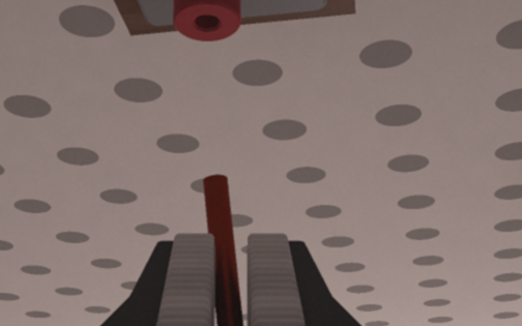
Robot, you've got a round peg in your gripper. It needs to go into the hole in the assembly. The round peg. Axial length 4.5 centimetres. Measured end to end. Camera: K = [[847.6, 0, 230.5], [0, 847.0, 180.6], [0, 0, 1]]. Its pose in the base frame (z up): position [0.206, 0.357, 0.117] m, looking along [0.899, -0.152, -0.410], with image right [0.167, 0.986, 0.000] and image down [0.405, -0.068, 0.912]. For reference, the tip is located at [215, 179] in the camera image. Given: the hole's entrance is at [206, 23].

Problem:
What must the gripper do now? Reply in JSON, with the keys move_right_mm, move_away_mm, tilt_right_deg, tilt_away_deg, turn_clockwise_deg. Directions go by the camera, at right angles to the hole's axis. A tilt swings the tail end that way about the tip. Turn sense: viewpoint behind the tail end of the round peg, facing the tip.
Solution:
{"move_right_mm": -1.9, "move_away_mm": 0.3, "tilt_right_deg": -6, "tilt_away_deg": -2, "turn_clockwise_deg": 0}

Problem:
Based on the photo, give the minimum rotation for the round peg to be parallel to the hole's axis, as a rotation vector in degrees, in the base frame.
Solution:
[5, -3, 0]

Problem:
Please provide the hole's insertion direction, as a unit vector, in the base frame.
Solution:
[0.00, 0.00, -1.00]
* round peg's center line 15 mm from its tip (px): [223, 259]
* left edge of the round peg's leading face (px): [202, 180]
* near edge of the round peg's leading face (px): [215, 174]
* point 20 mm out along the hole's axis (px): [205, 113]
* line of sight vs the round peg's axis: 68°
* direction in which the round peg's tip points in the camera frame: [-0.10, -0.92, 0.38]
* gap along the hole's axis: 34 mm
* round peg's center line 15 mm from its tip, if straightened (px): [214, 258]
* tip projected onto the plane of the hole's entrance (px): [216, 22]
